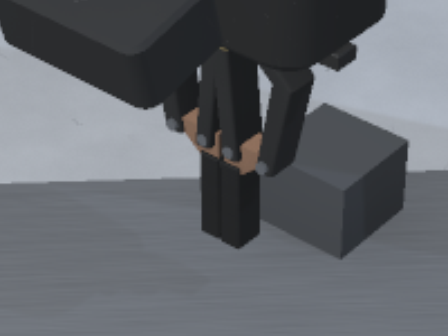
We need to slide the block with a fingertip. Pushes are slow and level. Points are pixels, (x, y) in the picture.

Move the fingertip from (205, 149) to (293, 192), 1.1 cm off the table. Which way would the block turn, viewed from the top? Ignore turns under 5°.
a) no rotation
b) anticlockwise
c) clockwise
b
